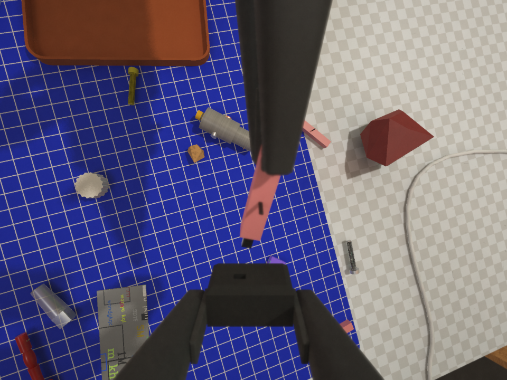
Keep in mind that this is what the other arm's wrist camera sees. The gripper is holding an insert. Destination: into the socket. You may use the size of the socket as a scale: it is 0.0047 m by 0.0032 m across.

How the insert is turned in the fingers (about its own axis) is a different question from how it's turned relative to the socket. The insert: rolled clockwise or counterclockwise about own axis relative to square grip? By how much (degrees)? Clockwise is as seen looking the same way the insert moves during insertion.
Hard to tell from this view: somewhere between 23 degrees clockwise and 14 degrees counterclockwise. I'd look again from closer, or from another side.

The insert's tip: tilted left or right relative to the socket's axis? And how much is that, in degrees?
Left, 13 degrees

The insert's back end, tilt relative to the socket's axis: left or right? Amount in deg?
Right, 13 degrees

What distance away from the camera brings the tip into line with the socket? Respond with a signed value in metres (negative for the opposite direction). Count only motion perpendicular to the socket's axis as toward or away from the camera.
-0.010

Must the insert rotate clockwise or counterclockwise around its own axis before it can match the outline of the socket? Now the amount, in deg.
Hard to tell from this view: probably between 27 degrees clockwise and 10 degrees counterclockwise. I'd look again from closer, or from another side.

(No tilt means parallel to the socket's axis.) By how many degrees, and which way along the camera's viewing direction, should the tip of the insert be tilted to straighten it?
13° toward the camera

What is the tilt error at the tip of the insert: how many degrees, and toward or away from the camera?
13° away from the camera

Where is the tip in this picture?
(246, 245)

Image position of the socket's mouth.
(239, 276)

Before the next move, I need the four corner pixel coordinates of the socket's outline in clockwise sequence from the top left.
(233, 273), (245, 273), (245, 278), (233, 278)

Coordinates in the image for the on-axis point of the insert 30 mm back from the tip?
(264, 182)

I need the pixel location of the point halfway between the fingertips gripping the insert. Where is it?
(269, 167)

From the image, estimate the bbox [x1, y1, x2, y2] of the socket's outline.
[233, 273, 245, 278]

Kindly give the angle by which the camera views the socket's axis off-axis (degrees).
56 degrees

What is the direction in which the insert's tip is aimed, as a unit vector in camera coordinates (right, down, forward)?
[-0.23, 0.87, 0.44]

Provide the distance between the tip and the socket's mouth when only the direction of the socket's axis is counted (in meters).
0.007 m

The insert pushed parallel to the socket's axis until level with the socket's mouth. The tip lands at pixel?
(246, 261)
